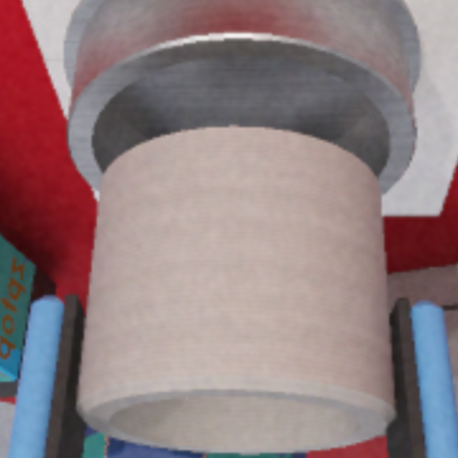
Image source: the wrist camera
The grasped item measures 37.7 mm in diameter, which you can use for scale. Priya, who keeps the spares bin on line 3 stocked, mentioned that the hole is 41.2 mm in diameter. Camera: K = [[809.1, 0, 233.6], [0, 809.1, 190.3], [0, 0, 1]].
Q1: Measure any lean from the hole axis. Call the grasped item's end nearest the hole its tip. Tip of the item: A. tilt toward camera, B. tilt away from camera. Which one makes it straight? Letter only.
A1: B
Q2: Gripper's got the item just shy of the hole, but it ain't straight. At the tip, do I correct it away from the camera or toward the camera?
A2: Away
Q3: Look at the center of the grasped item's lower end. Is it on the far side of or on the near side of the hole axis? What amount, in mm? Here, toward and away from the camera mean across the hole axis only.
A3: 1 mm to the far side
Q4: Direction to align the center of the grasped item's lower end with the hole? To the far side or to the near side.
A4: near side
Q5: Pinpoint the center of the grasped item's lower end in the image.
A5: x=240, y=200
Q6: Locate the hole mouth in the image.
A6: x=240, y=155
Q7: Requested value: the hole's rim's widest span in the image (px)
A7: 299
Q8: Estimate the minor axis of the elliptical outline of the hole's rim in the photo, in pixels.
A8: 170
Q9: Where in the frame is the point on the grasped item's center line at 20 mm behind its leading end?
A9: x=236, y=343
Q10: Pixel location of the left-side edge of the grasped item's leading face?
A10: x=102, y=198
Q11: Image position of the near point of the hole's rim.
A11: x=242, y=56
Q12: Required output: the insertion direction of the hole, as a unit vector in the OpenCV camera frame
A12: [0.01, -0.85, 0.53]
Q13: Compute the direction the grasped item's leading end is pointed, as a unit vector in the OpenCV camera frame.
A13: [0.02, -0.88, 0.47]
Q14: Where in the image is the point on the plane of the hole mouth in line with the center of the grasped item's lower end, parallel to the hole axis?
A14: x=240, y=160
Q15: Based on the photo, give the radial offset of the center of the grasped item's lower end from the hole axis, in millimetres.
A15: 1
